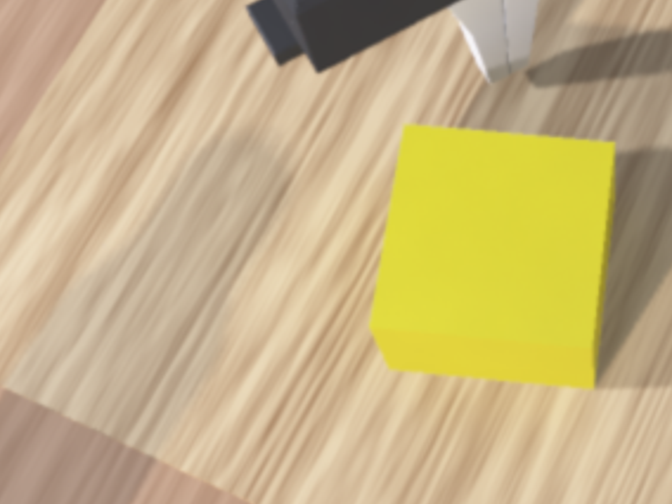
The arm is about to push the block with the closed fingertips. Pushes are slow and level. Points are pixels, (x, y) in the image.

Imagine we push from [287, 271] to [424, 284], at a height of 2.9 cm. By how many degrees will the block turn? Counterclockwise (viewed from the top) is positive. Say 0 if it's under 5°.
14
